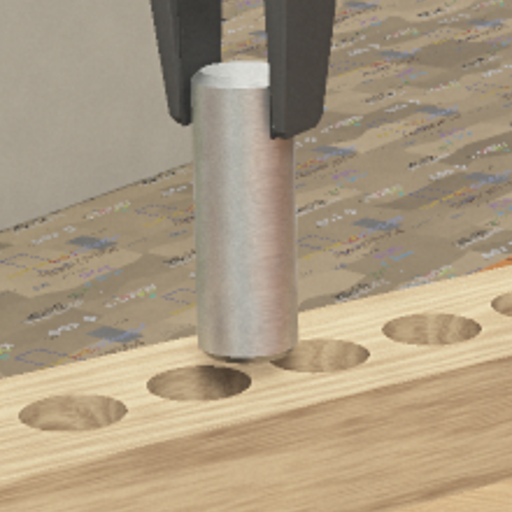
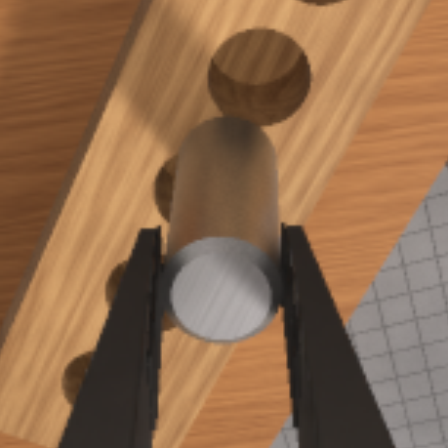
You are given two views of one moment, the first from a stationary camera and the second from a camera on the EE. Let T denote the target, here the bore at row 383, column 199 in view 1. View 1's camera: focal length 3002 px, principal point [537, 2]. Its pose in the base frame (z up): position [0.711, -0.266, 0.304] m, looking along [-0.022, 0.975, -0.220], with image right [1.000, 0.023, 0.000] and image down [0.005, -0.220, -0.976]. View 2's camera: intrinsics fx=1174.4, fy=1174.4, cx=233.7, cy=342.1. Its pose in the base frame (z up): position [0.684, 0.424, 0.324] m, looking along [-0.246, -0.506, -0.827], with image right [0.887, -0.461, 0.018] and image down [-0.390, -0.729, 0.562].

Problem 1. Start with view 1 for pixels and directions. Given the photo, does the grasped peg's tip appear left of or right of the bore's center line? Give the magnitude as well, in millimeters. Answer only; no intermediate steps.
10 mm right

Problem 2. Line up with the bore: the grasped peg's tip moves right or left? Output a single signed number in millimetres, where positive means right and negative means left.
-10

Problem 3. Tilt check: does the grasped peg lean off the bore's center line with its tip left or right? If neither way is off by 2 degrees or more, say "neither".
neither

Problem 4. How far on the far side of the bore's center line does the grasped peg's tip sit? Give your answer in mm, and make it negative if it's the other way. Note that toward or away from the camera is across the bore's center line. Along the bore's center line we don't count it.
+5

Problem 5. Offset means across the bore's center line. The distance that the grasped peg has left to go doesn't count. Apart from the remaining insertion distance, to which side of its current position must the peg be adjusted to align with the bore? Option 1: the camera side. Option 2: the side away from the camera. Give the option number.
1

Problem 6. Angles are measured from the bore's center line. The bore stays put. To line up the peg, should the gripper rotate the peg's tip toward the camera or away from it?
Rotate the tip 3° away from the camera.

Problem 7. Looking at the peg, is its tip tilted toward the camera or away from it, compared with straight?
toward

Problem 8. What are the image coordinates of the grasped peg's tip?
[248, 352]

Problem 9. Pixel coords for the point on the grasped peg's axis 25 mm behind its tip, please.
[245, 235]

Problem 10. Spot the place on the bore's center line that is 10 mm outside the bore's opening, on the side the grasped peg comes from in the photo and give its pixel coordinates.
[197, 337]

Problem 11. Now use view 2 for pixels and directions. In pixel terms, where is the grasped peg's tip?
[227, 159]

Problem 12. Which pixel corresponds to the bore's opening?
[202, 192]

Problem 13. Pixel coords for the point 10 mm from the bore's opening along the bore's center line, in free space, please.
[202, 213]

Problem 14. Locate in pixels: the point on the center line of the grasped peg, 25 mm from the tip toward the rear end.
[225, 209]

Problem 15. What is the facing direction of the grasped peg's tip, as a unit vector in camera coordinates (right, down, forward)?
[0.01, -0.52, 0.85]

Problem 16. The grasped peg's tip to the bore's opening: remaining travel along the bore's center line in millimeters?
5 mm

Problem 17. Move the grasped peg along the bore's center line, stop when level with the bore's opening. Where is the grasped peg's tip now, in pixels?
[227, 150]

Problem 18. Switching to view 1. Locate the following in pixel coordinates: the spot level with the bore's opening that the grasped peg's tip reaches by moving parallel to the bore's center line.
[248, 373]

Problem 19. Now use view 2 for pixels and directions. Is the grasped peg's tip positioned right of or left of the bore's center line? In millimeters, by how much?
6 mm right

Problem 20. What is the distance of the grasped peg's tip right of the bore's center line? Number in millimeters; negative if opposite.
+6
